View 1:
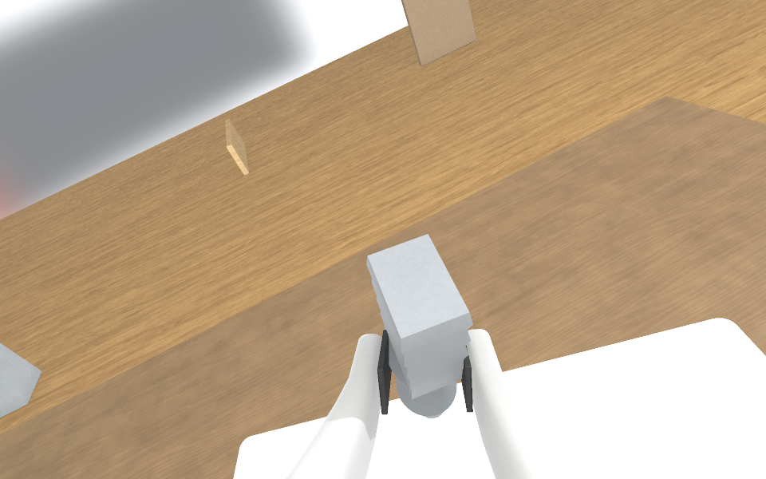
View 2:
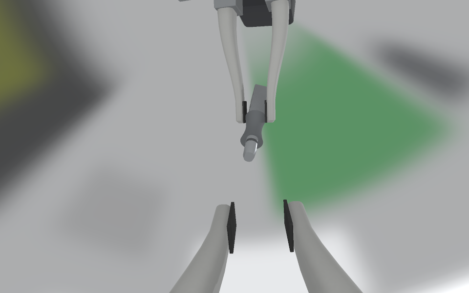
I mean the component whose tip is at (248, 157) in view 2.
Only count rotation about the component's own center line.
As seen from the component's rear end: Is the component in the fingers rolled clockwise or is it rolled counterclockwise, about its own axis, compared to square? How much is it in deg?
Counterclockwise, 20°
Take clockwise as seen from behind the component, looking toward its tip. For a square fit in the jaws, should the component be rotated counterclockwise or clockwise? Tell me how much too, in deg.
Clockwise, 20°
